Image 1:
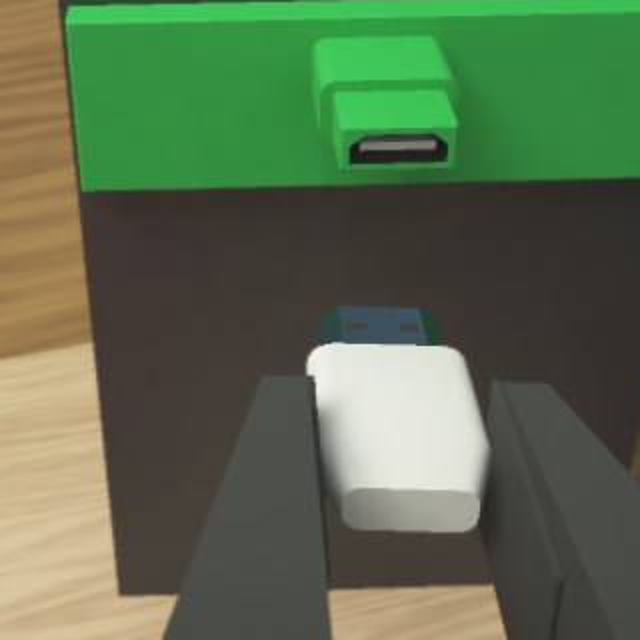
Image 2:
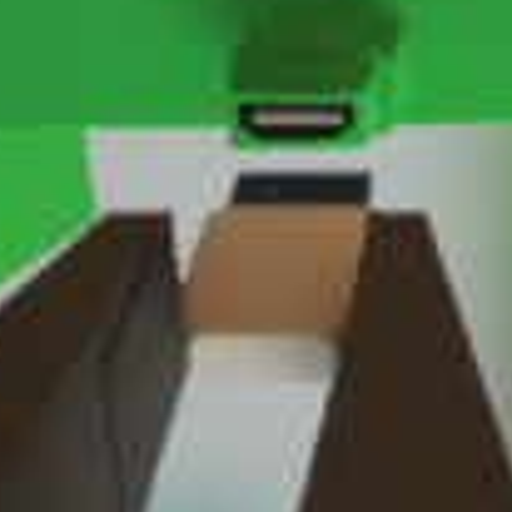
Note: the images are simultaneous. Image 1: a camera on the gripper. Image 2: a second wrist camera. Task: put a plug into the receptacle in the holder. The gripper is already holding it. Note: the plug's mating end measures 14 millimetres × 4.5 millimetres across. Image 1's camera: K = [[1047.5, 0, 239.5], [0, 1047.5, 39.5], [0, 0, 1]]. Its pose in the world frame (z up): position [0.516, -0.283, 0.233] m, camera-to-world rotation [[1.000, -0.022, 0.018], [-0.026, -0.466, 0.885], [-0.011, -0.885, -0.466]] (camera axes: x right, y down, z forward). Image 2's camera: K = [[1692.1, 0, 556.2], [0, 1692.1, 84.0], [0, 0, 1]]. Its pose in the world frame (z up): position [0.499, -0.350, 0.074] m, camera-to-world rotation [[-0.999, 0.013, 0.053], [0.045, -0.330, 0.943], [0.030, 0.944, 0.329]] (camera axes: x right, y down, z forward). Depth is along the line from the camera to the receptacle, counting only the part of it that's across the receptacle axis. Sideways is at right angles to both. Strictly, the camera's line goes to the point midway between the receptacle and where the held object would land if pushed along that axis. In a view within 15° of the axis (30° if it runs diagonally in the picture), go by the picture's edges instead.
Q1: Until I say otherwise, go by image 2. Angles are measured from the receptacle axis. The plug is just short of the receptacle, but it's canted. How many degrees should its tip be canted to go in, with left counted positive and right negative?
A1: -6°
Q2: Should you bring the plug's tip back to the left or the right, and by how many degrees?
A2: The right, 6°
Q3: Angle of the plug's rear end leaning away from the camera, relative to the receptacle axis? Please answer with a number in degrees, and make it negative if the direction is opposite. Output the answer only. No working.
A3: 5
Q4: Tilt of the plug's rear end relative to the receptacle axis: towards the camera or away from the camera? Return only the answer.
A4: away
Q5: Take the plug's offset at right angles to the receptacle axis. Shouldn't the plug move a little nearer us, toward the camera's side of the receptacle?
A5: No
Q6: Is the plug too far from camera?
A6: No
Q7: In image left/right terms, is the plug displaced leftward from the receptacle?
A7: No
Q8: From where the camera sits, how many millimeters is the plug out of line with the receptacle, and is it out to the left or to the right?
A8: 5 mm, to the right
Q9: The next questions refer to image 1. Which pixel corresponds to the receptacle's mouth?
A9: (398, 148)
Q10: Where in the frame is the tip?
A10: (377, 321)
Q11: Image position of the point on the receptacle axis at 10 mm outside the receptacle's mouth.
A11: (410, 188)
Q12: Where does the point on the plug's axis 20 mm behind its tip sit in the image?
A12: (397, 435)
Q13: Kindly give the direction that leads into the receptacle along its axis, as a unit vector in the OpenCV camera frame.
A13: [-0.03, -0.47, 0.88]
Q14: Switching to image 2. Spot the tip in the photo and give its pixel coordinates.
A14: (306, 189)
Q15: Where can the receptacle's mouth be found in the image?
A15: (296, 121)
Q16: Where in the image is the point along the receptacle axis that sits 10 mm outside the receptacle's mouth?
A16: (280, 150)
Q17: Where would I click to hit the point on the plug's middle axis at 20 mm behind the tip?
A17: (279, 295)
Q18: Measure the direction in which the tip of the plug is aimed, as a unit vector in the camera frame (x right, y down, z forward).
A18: [0.00, -0.45, 0.89]
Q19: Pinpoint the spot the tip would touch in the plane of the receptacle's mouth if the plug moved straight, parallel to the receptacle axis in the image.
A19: (354, 89)
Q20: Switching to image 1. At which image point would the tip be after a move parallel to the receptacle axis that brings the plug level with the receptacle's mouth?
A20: (347, 172)
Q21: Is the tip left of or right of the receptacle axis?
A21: left
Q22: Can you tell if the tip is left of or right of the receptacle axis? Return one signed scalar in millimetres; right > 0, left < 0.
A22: -8
